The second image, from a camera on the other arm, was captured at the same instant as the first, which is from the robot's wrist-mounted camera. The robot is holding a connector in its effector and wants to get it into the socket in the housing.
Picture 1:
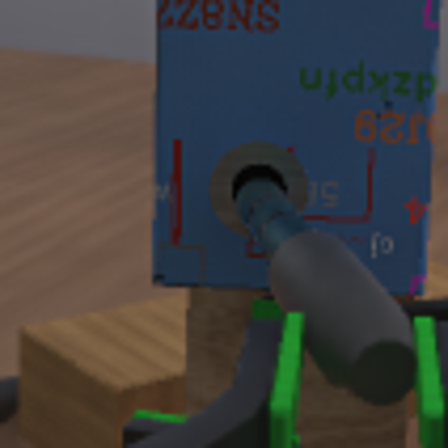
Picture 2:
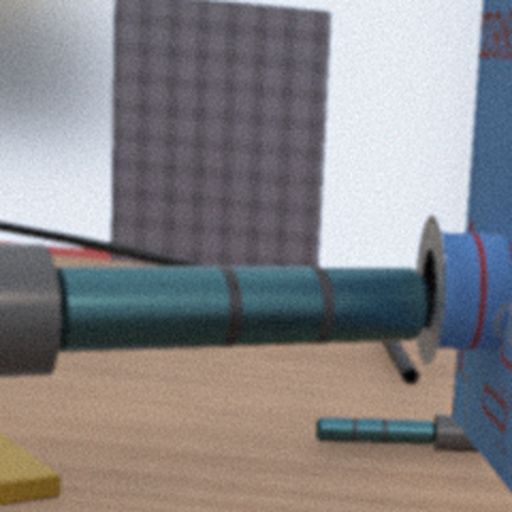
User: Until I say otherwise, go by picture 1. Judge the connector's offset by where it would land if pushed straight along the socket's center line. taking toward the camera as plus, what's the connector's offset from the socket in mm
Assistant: -1.2 mm
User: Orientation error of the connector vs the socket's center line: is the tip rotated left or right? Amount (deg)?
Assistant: left, 15 degrees
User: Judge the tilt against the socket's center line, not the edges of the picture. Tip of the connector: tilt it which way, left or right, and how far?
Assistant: 15° to the right
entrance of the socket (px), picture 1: [259, 190]
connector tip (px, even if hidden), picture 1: [258, 201]
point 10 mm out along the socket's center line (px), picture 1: [252, 210]
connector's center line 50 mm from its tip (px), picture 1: [359, 338]
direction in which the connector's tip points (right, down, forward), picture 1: [-0.27, -0.19, 0.94]
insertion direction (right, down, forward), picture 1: [0.00, -0.19, 0.98]
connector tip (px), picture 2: [419, 303]
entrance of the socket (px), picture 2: [429, 289]
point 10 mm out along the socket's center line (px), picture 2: [310, 284]
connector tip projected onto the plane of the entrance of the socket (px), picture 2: [428, 304]
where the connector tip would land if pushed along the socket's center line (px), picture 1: [259, 199]
